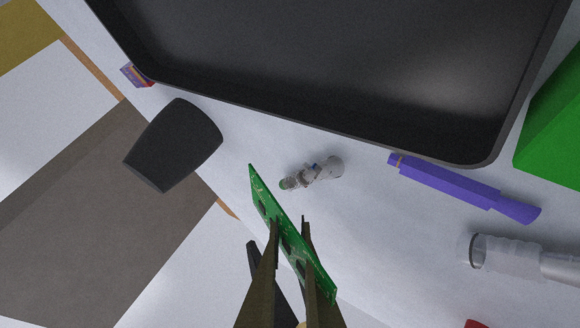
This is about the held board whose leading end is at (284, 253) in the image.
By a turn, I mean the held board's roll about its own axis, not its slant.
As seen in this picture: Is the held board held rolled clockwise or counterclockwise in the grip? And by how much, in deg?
28.7° counterclockwise

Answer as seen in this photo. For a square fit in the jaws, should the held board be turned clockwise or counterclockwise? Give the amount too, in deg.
28.7° clockwise

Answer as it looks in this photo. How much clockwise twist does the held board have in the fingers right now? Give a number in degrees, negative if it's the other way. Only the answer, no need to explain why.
-28.7
